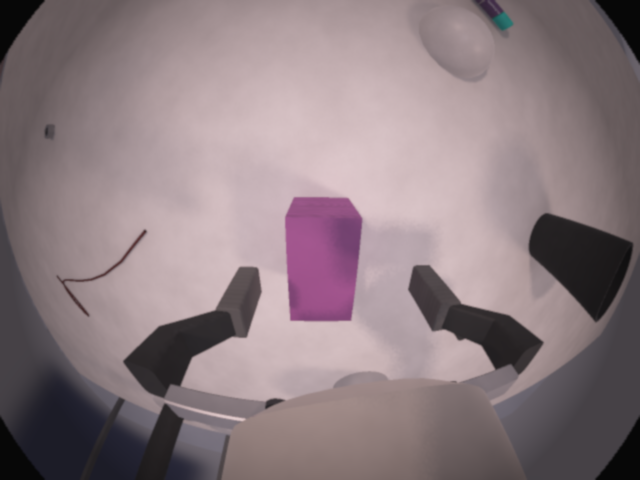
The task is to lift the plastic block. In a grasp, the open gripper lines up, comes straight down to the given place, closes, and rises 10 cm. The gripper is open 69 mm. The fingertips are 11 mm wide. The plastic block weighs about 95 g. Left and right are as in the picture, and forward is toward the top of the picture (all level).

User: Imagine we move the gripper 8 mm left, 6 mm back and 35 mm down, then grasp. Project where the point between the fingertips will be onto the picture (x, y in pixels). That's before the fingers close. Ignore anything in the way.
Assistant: (317, 256)

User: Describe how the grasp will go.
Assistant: It's held firmly, and lifts cleanly.
